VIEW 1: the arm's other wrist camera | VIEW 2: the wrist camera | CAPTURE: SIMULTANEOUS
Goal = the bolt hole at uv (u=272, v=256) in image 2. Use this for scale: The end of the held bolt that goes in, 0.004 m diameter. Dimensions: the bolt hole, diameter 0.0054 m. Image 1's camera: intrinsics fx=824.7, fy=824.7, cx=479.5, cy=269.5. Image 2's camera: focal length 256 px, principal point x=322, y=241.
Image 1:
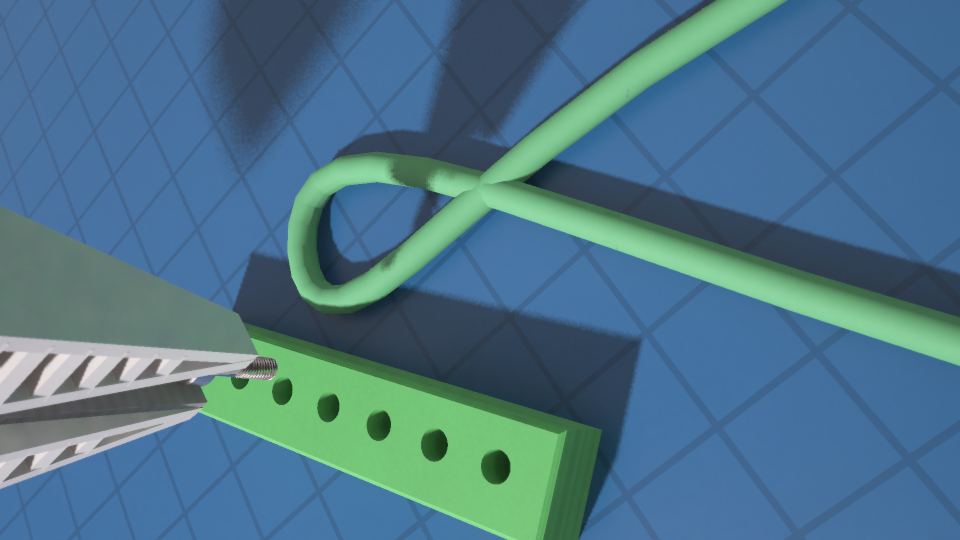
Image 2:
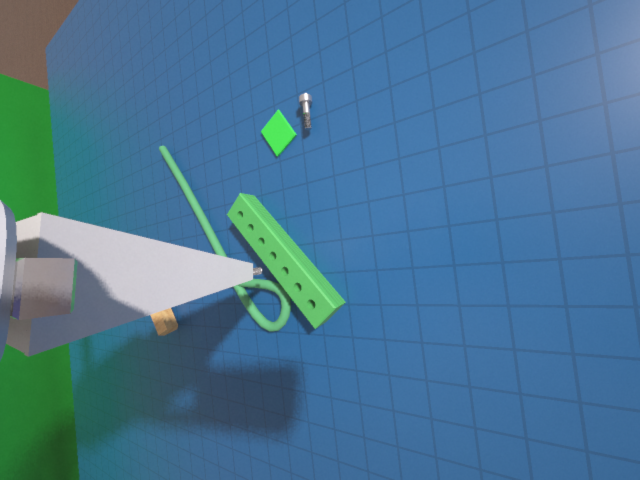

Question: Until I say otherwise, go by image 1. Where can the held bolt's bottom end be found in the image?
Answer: x=269, y=369
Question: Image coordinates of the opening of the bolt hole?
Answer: x=328, y=407
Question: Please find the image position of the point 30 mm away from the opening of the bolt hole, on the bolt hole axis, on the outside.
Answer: x=188, y=403
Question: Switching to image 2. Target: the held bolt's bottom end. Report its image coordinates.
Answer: x=259, y=270
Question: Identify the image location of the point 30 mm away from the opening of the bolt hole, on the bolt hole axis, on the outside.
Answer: x=232, y=260
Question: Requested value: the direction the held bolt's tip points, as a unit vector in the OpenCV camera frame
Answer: [0.54, -0.01, 0.84]
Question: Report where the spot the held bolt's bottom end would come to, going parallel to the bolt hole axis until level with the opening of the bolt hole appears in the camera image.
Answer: x=272, y=268
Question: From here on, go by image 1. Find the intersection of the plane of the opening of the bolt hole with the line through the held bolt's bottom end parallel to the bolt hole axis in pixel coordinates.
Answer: x=315, y=372
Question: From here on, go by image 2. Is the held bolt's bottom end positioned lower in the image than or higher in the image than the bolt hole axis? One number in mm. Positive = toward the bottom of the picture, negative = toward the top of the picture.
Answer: 7.1
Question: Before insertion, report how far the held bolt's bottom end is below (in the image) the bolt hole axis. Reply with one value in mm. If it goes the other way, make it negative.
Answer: 7.1
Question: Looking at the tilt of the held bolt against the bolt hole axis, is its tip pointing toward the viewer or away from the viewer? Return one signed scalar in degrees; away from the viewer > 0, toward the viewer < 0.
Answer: -3
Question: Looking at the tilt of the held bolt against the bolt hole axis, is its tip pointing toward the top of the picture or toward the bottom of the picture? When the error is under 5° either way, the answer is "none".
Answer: none
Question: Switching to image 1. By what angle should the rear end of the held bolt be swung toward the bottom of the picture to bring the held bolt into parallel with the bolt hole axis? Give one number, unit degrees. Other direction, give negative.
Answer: 1
